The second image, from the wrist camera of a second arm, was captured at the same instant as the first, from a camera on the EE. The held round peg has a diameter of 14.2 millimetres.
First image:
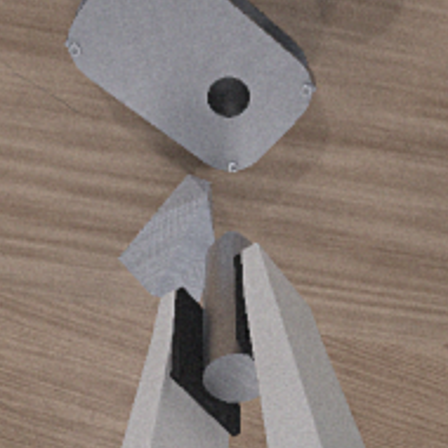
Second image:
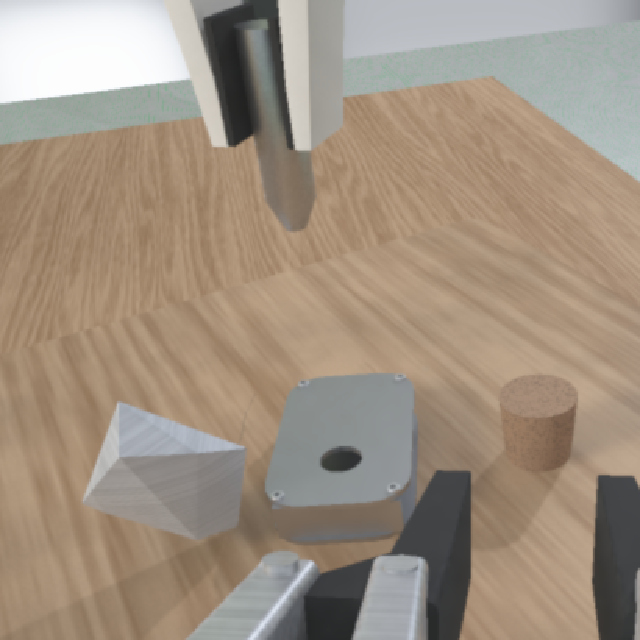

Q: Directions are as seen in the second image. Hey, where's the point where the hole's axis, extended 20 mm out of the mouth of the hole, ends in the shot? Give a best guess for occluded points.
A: (331, 411)
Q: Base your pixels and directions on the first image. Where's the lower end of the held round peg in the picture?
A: (232, 241)
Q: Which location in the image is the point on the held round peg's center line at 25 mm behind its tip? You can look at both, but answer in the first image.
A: (234, 300)
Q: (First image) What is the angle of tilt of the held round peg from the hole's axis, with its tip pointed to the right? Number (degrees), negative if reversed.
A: 0
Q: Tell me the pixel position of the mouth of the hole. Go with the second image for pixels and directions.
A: (341, 459)
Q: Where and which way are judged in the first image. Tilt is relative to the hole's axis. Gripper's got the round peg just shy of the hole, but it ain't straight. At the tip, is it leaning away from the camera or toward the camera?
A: Away
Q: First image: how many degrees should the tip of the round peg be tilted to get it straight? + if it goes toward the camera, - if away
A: +2°
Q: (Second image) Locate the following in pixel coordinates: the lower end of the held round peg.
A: (295, 227)
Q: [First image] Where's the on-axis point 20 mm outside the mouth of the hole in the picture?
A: (229, 125)
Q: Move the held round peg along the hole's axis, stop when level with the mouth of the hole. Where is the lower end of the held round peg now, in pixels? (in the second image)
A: (341, 459)
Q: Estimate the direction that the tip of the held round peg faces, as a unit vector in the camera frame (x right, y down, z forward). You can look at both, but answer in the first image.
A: [0.00, -0.65, 0.76]
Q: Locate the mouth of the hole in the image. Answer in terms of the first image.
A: (228, 97)
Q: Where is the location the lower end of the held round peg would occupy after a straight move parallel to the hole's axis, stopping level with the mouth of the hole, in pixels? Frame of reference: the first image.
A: (228, 97)
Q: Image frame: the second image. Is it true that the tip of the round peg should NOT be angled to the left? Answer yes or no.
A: yes
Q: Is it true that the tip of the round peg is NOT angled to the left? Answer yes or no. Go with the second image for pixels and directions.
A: no
